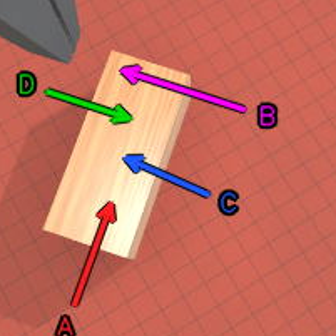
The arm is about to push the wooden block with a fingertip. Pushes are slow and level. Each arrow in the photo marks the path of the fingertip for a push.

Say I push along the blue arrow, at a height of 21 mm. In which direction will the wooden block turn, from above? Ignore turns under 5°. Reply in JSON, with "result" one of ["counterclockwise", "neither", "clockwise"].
{"result": "neither"}
